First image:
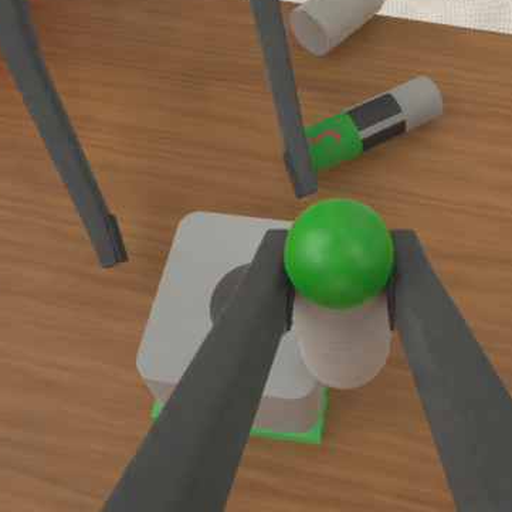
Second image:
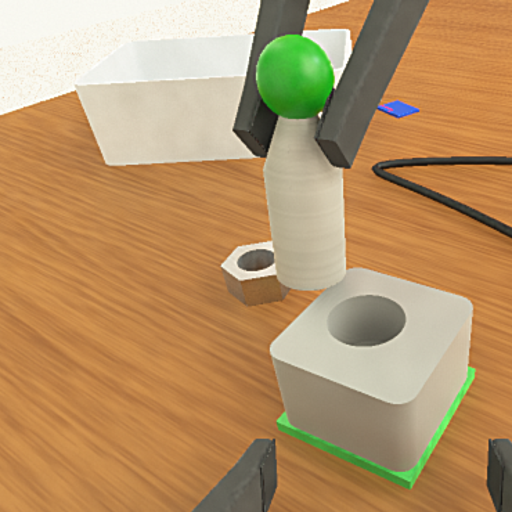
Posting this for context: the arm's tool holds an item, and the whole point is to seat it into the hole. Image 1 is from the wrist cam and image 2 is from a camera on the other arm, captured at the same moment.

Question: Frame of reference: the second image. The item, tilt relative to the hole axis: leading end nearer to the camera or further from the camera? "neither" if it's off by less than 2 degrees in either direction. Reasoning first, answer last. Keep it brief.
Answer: Leading end at [311, 272]
50 mm back along its center line: [301, 147]
If it were straight, that would be at [291, 151]
The difference has a component of 4.2 px further from the camera
At about 1.18 px/mm, that's 4.2 / 1.18 = 3.6 mm
Its top leans asin(3.6 / 50) = 4° that way, so its leading end points nearer to the camera
=> nearer
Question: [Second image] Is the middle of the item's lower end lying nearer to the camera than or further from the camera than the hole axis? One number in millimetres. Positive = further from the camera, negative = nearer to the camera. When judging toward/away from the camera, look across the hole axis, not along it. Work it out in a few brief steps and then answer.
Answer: The second image: leading end at [311, 272], hole at [366, 319]
The first image: leading end at [344, 342], hole at [254, 303]
Let g be the gap along the axis, d the offset away from the second image's camera, and s the offset to the right in the second image
s ≈ -18.6 mm
In the second image it looks 20.4 mm out along the axis: 0.76 g + 0.65 d + 0.04 s = 20.4
In the first image it looks -18.5 mm out along the axis: 0.42 g - 0.89 d - 0.2 s = -18.5
Solving: g = 4.6 mm, d = 27.1 mm
=> 27.1
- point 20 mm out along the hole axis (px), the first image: [248, 276]
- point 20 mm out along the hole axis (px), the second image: [362, 275]
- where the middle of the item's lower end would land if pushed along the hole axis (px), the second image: [313, 282]
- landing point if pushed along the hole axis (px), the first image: [344, 347]
